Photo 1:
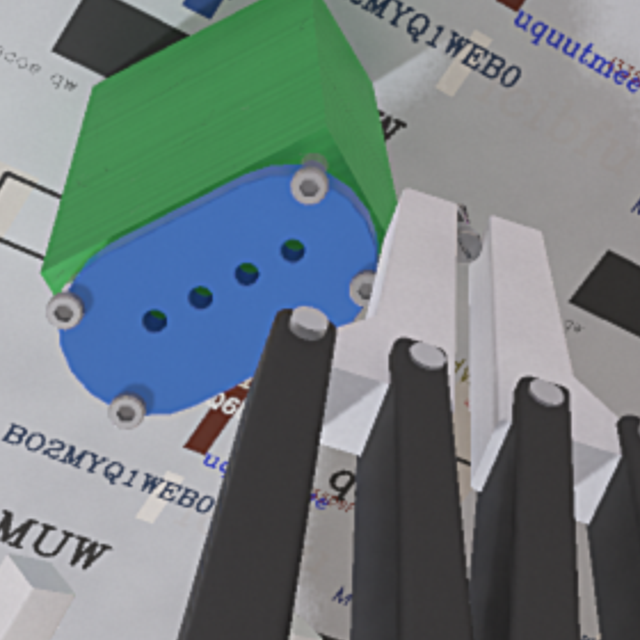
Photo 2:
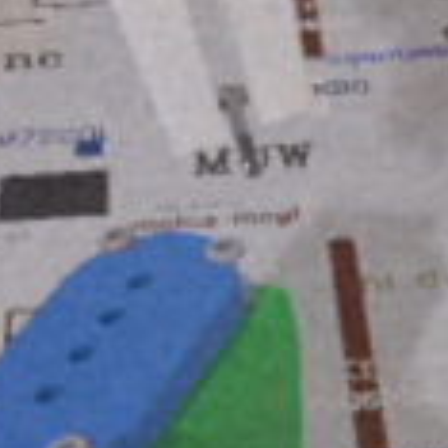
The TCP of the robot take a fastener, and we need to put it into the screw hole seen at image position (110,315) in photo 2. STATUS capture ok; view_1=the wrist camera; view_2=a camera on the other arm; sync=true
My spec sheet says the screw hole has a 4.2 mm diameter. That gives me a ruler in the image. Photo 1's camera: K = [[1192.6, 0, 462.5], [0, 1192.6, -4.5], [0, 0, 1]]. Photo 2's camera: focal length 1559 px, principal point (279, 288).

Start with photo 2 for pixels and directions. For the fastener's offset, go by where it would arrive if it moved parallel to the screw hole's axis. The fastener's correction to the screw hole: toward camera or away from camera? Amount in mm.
Toward camera, 24.6 mm.

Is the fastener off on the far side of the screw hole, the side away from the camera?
Yes

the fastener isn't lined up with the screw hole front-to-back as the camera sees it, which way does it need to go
forward, toward the camera

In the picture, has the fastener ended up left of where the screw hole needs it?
No
